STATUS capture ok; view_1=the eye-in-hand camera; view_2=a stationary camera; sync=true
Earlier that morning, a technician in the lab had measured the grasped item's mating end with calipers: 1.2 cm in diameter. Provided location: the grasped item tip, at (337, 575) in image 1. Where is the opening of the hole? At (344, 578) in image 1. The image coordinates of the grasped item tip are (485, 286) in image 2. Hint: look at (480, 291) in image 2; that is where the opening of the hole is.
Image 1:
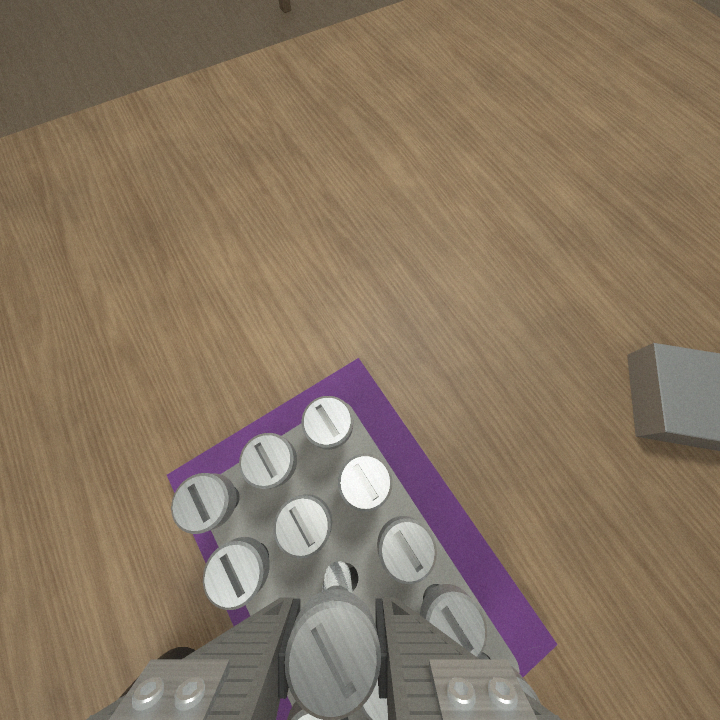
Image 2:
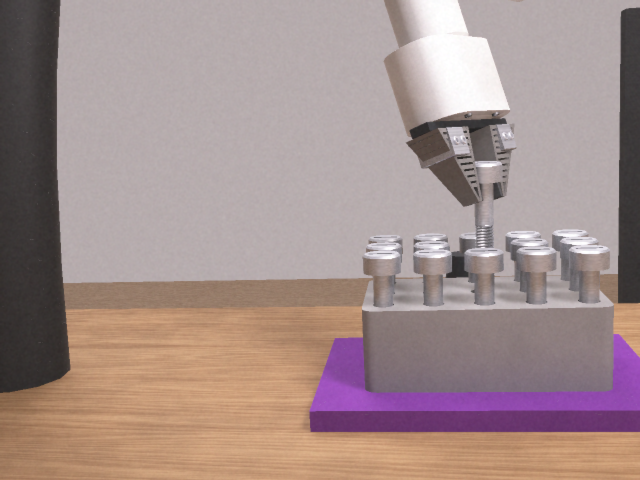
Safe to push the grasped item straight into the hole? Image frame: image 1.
Not yet. Move the grasped item 3.1 mm to the right and 1.7 mm toward the bottom of the picture. Then guide it straight in.
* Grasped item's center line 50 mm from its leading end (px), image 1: (335, 615)
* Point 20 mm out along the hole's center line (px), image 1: (343, 592)
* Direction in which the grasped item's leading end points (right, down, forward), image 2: [0.06, 0.98, 0.19]
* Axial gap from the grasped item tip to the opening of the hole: 2.8 mm
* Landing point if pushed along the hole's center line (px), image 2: (485, 290)
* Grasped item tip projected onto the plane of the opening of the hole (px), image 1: (338, 574)
